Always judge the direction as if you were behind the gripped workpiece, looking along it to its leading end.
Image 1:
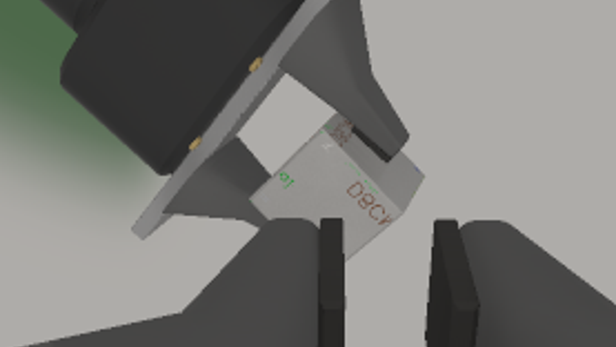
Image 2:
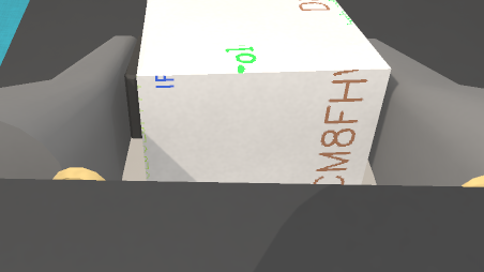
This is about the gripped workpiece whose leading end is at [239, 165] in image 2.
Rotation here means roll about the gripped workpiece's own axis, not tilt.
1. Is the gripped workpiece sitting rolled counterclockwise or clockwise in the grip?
counterclockwise
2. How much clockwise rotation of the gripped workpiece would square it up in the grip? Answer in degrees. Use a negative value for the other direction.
+5
